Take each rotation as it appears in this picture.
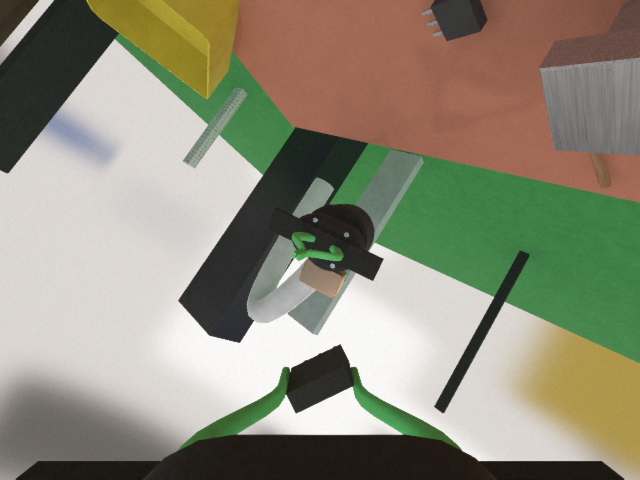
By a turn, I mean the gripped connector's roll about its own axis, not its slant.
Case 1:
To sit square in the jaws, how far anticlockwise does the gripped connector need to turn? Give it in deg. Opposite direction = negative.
-26.1
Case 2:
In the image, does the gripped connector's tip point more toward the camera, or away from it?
Away
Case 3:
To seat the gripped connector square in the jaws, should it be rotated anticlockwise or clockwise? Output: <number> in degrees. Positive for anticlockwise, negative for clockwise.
-26.1
